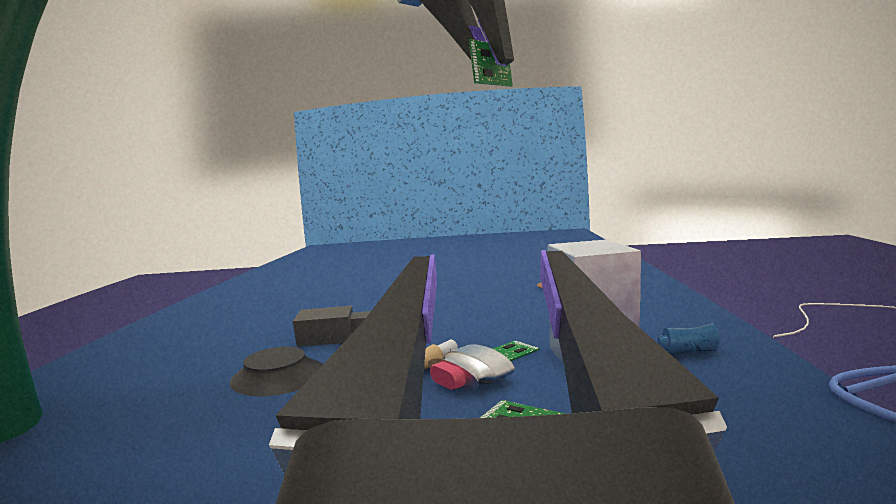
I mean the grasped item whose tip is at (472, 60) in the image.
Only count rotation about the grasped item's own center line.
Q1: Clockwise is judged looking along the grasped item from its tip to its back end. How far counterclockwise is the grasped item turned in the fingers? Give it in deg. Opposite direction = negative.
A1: -17.5

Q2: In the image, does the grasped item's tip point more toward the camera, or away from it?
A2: toward
